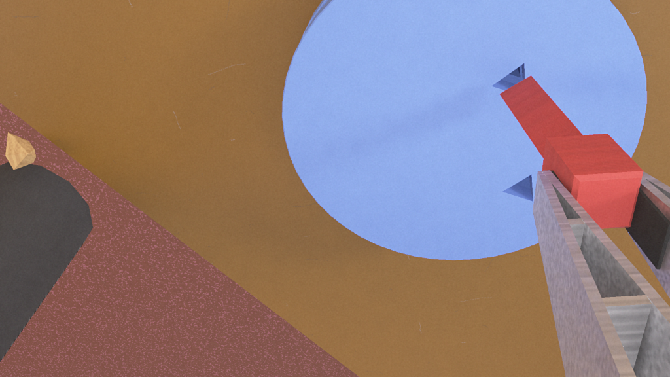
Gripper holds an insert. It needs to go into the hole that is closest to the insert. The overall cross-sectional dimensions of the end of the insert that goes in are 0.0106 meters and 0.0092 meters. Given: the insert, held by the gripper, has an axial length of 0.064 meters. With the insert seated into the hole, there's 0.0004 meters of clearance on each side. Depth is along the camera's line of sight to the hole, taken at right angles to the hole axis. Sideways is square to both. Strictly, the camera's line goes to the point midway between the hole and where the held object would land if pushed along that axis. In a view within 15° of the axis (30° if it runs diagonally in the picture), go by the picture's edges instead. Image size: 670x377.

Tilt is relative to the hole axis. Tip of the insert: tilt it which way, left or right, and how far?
9° to the right

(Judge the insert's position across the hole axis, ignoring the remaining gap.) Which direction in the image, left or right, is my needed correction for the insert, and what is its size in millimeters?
Left, 0.7 mm

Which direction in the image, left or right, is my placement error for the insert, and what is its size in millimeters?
Right, 0.7 mm

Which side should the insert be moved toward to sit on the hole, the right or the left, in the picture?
left

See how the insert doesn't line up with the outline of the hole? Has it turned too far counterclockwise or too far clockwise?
clockwise

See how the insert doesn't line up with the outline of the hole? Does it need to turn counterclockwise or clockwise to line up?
counterclockwise
